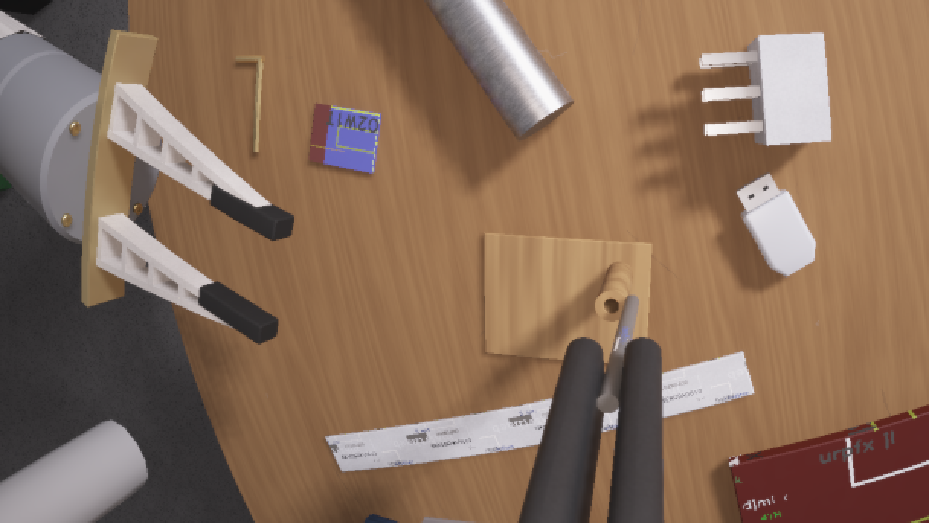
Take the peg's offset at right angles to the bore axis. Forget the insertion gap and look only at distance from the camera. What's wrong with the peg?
Too close to the camera.

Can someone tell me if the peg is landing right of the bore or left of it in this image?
It's landing right of it.

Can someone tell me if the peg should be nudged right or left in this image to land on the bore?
It should be nudged left.

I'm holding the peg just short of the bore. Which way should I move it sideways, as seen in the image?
Left.
